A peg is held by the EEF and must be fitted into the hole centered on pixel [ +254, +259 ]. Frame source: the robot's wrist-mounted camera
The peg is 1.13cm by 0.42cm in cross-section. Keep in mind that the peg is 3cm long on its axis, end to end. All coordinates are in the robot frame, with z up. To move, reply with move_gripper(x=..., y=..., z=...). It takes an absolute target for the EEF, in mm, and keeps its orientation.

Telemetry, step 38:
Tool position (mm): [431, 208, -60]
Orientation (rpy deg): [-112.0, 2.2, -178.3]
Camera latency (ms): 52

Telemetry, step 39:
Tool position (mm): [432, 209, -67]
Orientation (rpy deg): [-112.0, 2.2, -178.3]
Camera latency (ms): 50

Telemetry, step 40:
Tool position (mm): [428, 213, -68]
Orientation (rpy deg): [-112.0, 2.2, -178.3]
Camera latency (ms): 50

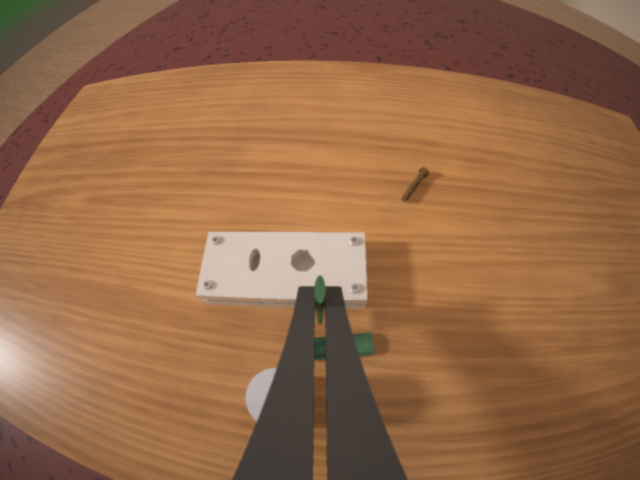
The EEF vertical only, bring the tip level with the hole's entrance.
move_gripper(x=428, y=213, z=-68)

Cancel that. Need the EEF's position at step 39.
[432, 209, -67]

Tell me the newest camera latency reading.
50 ms

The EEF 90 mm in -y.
move_gripper(x=428, y=123, z=-68)
